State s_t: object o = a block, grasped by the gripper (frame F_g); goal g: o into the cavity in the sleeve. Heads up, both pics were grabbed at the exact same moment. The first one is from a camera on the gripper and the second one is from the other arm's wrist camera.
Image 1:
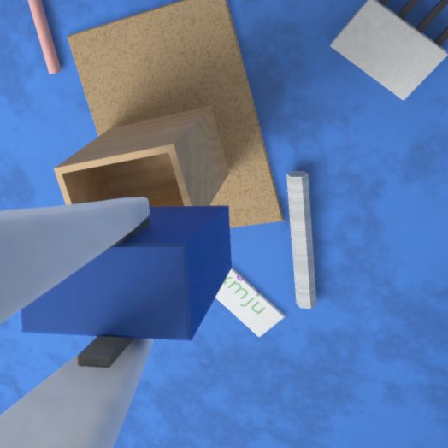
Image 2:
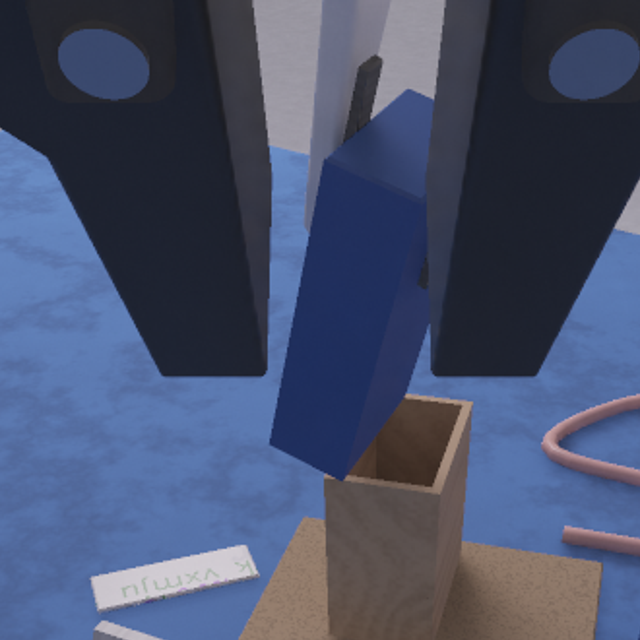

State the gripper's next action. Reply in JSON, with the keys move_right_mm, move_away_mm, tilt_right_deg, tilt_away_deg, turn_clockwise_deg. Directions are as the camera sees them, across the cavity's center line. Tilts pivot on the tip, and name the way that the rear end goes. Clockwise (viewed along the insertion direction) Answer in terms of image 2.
{"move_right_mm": 16.5, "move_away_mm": 17.0, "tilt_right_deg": -12, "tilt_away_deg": 12, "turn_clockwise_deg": -9}
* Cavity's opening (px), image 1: [123, 196]
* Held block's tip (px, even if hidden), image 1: [172, 236]
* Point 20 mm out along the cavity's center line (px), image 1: [101, 218]
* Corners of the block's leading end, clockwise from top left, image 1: [118, 209], [226, 207], [229, 265], [120, 264]
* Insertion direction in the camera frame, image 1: [0.36, -0.30, 0.88]
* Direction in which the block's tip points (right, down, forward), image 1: [0.29, -0.02, 0.96]
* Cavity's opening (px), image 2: [402, 437]
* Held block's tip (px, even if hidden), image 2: [339, 421]
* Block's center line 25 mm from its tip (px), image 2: [360, 342]
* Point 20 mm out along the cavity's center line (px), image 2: [404, 371]
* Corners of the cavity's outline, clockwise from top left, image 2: [376, 394], [462, 405], [432, 487], [335, 473]
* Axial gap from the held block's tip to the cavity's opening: 14.9 mm
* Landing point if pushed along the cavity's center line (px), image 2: [340, 471]
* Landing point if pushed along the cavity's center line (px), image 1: [184, 218]
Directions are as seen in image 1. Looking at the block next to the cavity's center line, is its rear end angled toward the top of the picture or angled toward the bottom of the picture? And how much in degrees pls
17° up
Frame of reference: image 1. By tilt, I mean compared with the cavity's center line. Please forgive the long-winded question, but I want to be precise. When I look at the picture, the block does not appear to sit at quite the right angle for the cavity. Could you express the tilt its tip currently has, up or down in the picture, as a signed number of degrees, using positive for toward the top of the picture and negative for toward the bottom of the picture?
-17°
